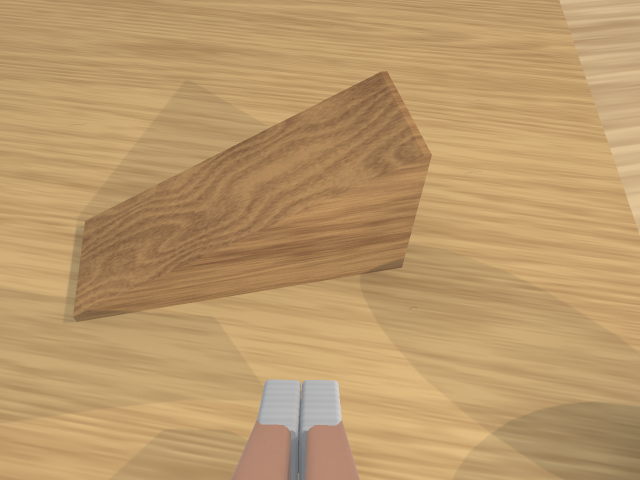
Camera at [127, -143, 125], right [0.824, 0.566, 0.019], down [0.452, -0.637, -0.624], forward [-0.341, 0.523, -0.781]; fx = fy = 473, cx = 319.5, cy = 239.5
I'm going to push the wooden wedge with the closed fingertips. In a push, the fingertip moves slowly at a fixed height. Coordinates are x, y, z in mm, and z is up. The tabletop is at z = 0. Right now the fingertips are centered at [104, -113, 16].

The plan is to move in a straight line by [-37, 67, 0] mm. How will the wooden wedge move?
It slides, and turns counterclockwise by about 30° (seen from above).

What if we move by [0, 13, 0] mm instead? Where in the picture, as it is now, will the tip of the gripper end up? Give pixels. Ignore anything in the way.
[330, 366]
